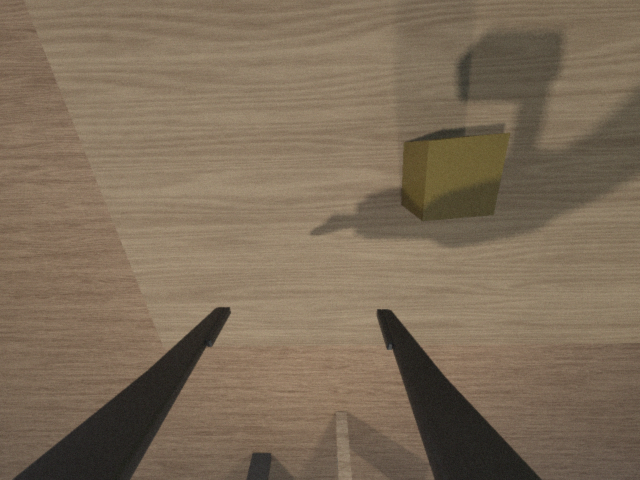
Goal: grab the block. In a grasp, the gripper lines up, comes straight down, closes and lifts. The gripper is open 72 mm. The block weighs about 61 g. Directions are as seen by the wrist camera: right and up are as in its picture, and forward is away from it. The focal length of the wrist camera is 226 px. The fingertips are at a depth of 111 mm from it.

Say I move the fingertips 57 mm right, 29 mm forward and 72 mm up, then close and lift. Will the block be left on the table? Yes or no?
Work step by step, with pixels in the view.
Open fingertips: [340, 180] and [456, 180]
Their height above the table: 21 mm
Way in: a finger hits the block at [477, 188].
Answer: Yes

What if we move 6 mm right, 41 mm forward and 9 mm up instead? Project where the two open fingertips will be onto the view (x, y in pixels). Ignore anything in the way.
[262, 278] and [369, 279]

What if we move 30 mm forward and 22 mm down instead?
[249, 329] and [364, 330]

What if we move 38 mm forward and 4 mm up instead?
[253, 285] and [361, 286]

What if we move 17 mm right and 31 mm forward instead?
[276, 294] and [390, 296]

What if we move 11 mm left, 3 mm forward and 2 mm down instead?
[212, 312] and [354, 314]

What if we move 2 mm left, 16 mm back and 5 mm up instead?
[210, 308] and [380, 310]

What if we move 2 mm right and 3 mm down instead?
[235, 316] and [380, 318]
